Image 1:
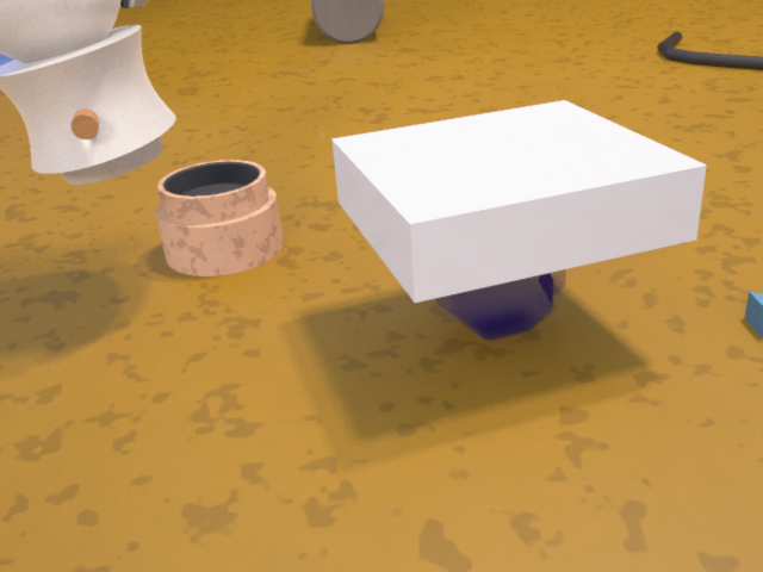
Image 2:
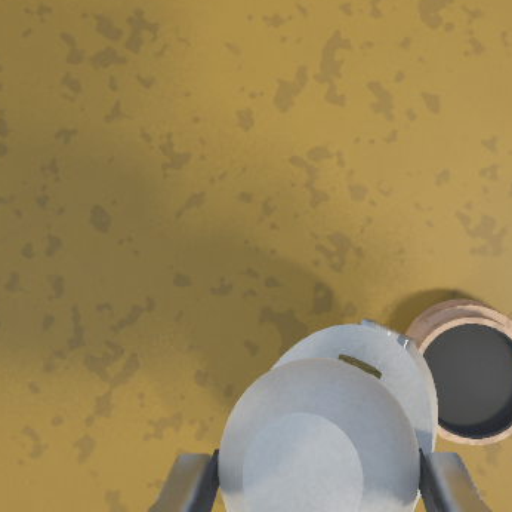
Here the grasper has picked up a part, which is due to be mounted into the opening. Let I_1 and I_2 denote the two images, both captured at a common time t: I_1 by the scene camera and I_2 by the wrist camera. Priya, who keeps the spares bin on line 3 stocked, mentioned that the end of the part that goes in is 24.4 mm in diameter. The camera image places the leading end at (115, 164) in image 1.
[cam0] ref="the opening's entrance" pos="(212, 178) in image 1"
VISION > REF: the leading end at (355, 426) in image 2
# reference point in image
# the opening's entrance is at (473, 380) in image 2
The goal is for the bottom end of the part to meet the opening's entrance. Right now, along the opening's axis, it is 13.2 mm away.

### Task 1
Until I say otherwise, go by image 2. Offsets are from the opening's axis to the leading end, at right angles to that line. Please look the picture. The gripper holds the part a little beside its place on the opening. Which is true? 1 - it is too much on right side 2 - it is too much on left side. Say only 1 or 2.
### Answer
2
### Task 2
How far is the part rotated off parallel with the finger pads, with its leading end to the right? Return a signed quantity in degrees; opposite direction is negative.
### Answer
11.7
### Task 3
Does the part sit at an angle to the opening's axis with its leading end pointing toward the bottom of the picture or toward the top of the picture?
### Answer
Down
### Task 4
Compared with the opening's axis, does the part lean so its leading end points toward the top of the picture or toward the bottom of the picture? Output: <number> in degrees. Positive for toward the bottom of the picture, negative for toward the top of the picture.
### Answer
7.1
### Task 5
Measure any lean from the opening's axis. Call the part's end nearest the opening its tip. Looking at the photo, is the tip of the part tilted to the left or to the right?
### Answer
To the right.
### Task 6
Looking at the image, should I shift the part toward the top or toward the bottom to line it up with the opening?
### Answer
Shift it toward the top of the image.
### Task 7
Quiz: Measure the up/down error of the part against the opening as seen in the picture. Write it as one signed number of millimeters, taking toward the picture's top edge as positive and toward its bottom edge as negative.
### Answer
-7.2 mm
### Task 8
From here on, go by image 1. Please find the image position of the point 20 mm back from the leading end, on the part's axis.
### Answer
(80, 81)
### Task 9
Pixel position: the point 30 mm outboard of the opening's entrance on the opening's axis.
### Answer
(191, 65)
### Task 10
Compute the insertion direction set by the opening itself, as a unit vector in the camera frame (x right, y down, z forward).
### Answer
[0.07, 0.88, 0.47]
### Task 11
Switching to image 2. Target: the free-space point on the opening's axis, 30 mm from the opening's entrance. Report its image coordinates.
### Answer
(496, 415)
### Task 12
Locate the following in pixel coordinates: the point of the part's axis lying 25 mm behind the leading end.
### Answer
(334, 446)
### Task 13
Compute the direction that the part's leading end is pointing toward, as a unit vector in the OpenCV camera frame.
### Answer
[0.21, 0.21, 0.96]
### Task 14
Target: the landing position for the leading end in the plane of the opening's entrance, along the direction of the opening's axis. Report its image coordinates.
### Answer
(356, 410)
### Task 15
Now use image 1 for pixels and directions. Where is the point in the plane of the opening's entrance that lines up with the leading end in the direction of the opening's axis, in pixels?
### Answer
(128, 215)
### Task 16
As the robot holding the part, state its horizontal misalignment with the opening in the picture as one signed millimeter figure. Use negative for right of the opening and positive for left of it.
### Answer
+22.4 mm
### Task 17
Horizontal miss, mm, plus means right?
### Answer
-22.4 mm
